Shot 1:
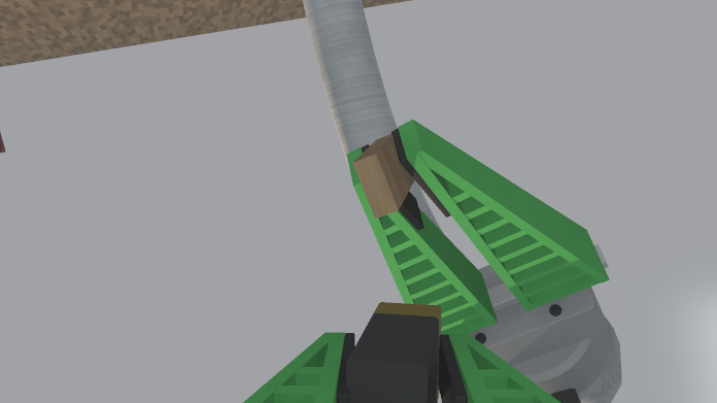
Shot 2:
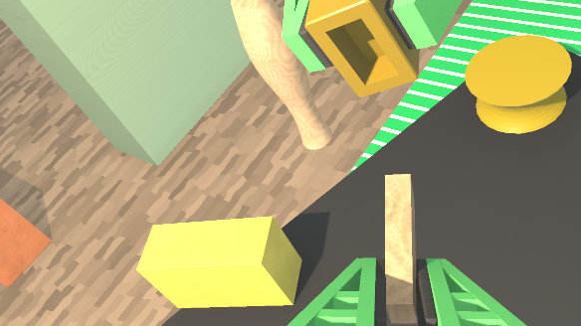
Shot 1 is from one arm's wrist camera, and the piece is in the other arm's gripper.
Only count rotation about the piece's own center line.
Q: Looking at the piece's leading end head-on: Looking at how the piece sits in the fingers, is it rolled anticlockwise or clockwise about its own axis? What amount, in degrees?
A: 7 deg clockwise
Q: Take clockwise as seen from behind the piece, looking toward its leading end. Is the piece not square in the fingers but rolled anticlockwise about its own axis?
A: Yes
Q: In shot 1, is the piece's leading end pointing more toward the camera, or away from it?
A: Toward
